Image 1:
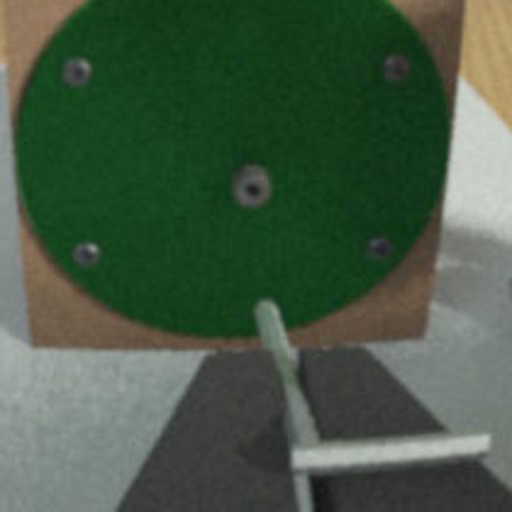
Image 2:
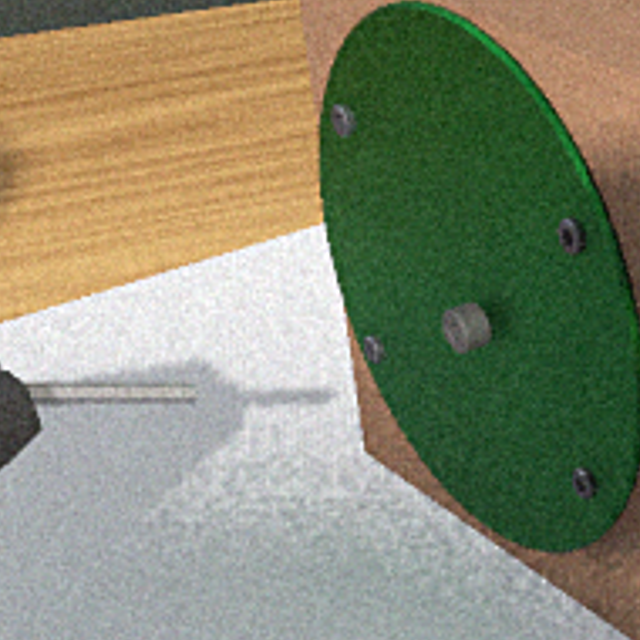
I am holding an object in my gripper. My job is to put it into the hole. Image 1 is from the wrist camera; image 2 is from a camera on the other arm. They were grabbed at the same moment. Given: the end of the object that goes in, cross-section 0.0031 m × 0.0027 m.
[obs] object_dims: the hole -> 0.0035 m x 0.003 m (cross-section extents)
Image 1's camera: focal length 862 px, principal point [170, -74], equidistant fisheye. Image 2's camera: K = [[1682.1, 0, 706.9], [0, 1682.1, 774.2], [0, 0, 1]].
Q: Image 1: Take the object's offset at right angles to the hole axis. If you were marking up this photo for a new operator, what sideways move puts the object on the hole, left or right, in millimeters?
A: Right, 0.9 mm
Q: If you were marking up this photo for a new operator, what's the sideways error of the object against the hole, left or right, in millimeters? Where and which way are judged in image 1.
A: Left, 0.9 mm
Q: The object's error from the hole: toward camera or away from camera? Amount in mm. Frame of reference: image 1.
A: Toward camera, 4.2 mm.
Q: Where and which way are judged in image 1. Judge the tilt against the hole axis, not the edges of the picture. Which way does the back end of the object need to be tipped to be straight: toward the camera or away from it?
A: The back end needs to be tipped away from the camera.
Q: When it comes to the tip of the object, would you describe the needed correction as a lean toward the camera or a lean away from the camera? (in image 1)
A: Toward
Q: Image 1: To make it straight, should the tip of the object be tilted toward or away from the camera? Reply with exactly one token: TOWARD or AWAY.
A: TOWARD
